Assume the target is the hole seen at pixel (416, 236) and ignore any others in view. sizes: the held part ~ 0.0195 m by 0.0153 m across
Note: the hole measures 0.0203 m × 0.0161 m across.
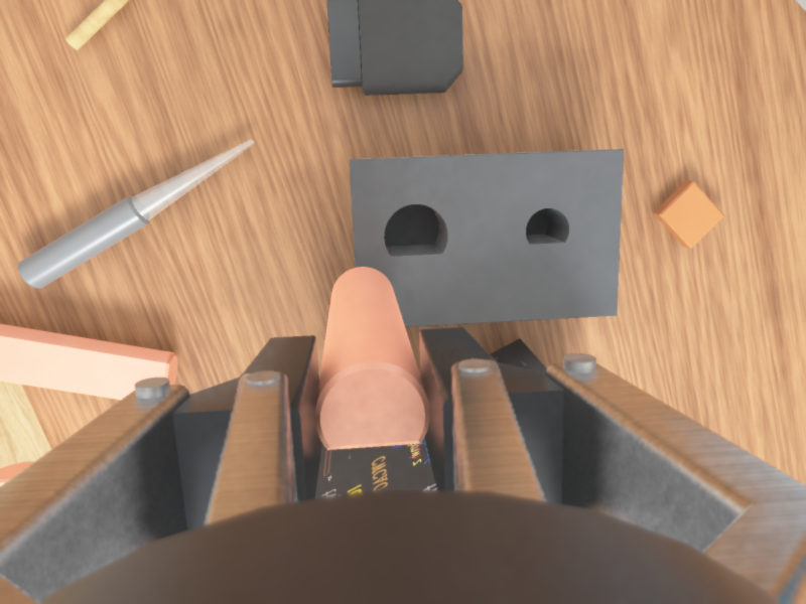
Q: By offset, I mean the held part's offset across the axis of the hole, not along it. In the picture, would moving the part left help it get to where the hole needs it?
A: No
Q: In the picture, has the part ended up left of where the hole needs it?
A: Yes
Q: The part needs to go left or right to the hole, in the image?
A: Right
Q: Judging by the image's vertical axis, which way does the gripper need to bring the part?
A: Up
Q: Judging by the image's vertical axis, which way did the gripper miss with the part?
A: Down
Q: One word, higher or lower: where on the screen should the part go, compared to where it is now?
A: higher
